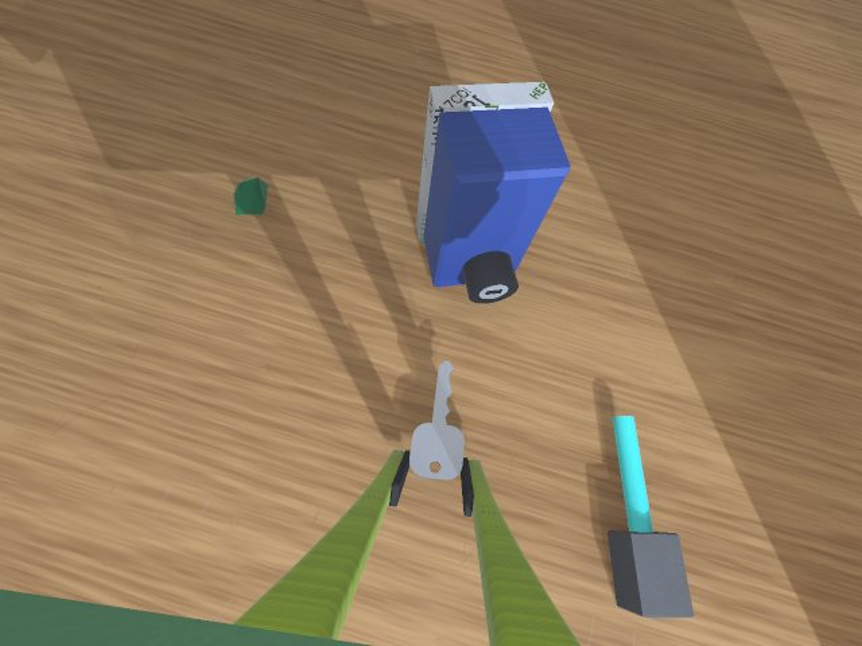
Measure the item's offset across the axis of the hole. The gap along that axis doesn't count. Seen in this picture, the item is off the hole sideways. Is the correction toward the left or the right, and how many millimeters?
Toward the right, 24.4 mm

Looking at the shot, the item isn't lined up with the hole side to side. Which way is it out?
Left

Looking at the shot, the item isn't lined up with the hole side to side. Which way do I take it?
Right

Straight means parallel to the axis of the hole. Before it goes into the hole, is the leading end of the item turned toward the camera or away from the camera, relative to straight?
away

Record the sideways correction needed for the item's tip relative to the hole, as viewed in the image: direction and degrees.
Left, 17°

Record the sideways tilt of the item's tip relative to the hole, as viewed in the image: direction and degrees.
Right, 17°

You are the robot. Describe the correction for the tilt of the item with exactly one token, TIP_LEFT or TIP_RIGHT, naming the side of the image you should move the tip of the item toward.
TIP_LEFT
